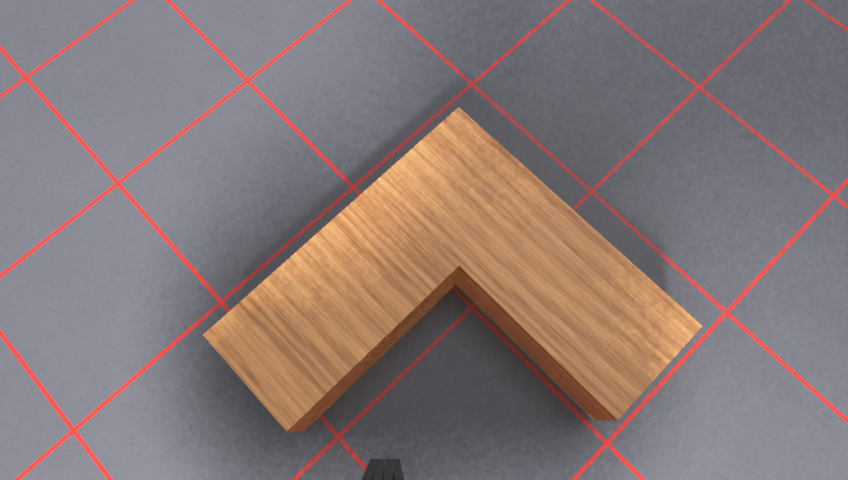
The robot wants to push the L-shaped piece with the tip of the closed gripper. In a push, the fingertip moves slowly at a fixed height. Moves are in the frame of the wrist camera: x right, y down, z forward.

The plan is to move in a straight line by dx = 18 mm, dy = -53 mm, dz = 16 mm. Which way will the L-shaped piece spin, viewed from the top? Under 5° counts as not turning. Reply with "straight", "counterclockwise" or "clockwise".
straight

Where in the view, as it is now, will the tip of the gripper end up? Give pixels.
(465, 227)

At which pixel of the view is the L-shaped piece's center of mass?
(450, 280)

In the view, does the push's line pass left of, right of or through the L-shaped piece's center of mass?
Through it

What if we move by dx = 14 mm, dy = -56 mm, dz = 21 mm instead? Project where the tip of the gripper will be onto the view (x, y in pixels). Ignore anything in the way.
(444, 214)
